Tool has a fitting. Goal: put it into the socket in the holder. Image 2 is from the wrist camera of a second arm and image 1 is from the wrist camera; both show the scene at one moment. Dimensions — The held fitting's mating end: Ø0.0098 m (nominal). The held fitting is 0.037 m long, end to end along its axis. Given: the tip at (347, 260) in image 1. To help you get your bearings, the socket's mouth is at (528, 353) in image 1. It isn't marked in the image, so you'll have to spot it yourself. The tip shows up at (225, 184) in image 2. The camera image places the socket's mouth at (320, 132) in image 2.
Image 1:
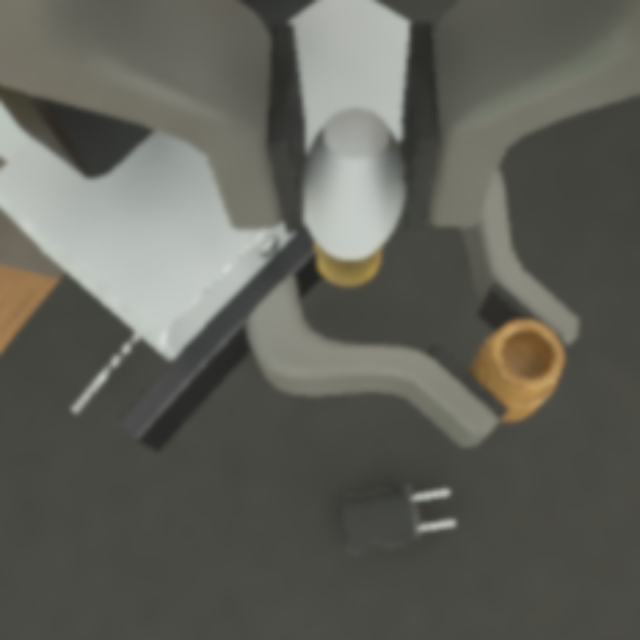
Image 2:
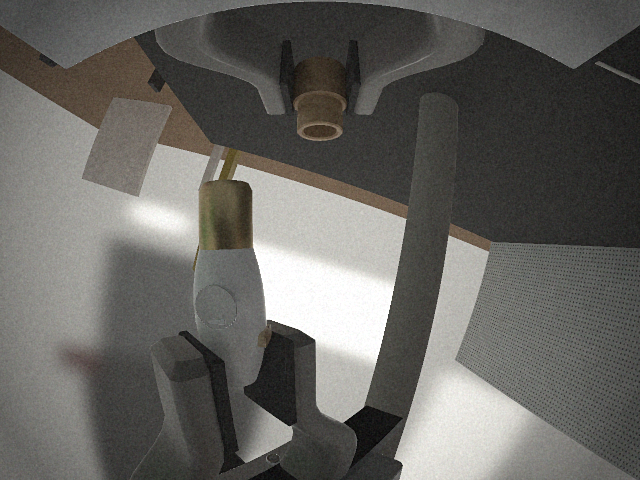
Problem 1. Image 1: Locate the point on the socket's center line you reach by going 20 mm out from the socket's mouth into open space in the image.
(555, 318)
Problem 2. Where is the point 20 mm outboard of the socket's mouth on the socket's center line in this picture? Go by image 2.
(320, 196)
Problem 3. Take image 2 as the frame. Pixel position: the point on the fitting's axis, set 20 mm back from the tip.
(228, 295)
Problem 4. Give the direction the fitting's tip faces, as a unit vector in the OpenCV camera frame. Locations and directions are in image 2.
[-0.02, -1.00, -0.02]
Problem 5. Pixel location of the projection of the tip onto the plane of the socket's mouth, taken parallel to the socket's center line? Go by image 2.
(236, 78)
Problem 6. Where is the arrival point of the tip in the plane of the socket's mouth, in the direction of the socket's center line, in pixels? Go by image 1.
(349, 310)
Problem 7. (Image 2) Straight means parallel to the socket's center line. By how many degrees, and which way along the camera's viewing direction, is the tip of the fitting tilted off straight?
2° toward the camera
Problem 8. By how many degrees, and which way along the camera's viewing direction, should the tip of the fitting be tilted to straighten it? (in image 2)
2° away from the camera
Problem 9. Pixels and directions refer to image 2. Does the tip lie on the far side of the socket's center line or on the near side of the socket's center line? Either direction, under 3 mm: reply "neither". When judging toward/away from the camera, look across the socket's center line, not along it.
Near side
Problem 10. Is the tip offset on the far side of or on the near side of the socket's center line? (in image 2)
Near side
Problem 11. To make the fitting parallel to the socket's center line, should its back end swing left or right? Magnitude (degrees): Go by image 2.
2 deg left
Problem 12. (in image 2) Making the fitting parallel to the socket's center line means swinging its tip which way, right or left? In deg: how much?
2 deg right
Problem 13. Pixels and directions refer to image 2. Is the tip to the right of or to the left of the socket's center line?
Left
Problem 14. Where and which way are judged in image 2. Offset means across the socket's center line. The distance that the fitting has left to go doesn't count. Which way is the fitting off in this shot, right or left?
It's off to the left.
